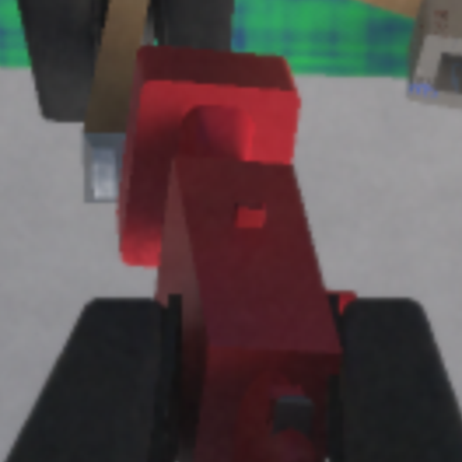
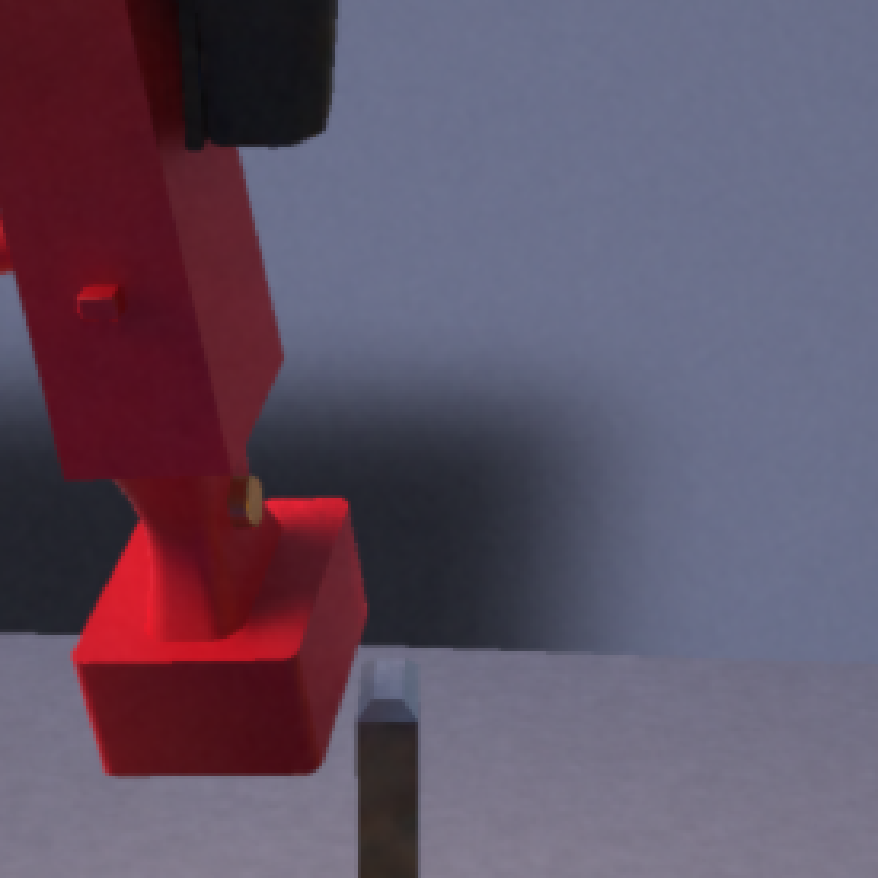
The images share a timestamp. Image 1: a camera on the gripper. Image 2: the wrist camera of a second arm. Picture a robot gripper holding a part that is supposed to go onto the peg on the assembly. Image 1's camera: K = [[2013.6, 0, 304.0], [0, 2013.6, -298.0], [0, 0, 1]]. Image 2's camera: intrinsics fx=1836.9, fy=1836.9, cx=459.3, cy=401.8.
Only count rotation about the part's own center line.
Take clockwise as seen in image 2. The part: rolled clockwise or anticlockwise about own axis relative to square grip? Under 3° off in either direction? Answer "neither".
Clockwise
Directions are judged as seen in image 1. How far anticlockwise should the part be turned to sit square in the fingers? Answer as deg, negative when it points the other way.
8
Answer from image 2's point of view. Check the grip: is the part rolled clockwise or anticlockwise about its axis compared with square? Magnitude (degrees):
Clockwise, 8°
